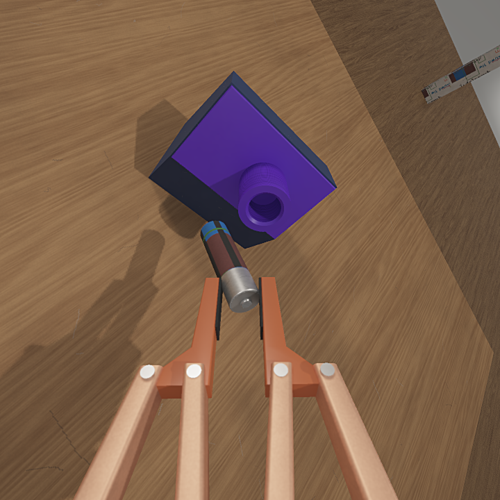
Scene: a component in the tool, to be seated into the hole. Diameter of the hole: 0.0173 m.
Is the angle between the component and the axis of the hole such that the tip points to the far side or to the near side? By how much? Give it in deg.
near side, 4°

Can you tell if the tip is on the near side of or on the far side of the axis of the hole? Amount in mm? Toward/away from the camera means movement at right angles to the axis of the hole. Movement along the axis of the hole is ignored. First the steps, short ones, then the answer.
Tip at [213, 231], hole at [264, 209]
Gap along the axis ≈ 5.1 mm
Pushed straight in, it lands at [214, 226]
Its miss has a component of 18.3 px to the far side
Scale that way ≈ 1.61 px/mm
Offset = 18.3 / 1.61 = 11.4 mm
=> far side, 11.4 mm

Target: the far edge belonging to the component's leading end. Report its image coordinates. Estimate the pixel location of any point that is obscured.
[213, 241]

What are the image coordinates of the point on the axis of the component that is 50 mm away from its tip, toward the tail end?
[245, 302]

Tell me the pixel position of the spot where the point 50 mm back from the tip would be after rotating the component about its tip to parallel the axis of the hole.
[203, 301]

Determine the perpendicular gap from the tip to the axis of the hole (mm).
28.8 mm
